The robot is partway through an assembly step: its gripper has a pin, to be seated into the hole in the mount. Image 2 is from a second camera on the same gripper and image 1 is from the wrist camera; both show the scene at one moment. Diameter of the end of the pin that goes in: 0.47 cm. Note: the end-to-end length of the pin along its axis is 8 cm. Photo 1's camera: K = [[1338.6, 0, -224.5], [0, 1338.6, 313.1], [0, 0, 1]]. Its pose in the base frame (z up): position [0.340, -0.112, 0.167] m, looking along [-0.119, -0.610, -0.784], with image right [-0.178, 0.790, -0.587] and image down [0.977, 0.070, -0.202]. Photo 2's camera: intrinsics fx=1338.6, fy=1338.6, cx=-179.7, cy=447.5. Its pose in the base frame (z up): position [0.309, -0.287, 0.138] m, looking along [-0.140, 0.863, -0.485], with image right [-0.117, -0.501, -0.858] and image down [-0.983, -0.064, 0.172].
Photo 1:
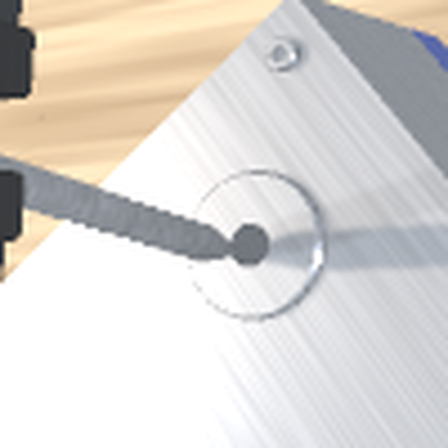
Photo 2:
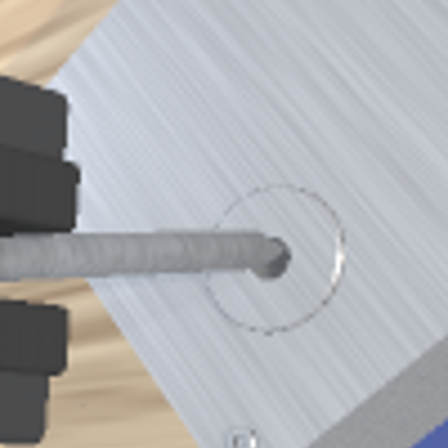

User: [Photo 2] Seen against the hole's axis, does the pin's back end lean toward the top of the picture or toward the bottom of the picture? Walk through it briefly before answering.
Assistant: Tip at (282, 249)
50 mm back along its center line: (35, 256)
If it were straight, that would be at (37, 191)
The difference has a component of 63.7 px toward the bottom of the picture
At about 10.23 px/mm, that's 63.7 / 10.23 = 6.2 mm
Its back end leans asin(6.2 / 50) = 7° that way, so its tip points toward the top of the picture
=> down
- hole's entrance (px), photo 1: (249, 245)
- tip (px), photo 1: (235, 253)
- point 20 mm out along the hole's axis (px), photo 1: (152, 236)
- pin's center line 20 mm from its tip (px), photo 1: (141, 223)
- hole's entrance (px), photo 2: (269, 258)
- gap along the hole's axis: 0.2 mm
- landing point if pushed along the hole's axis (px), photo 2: (282, 249)
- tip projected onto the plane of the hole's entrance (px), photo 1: (236, 253)

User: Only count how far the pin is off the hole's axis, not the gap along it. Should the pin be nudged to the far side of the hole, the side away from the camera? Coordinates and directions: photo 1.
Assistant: No

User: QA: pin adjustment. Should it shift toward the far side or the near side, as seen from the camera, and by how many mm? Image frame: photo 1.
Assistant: Near side, 1.6 mm
